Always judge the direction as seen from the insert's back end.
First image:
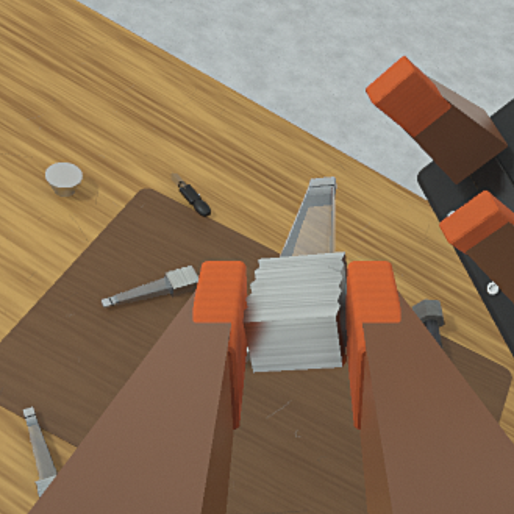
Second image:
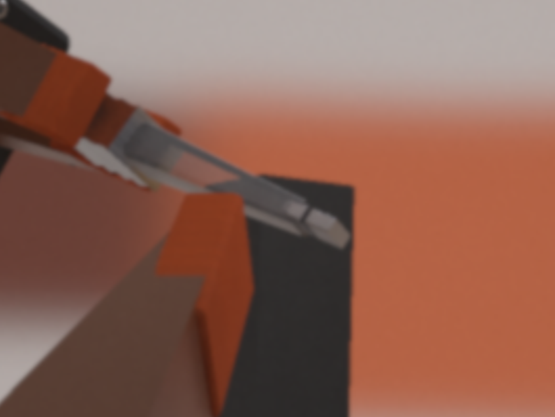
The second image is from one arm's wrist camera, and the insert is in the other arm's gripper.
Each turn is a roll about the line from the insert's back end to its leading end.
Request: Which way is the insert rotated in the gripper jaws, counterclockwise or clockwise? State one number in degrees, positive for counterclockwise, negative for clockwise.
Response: 8.2
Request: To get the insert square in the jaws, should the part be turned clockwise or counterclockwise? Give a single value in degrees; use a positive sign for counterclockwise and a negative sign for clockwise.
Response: -8.2
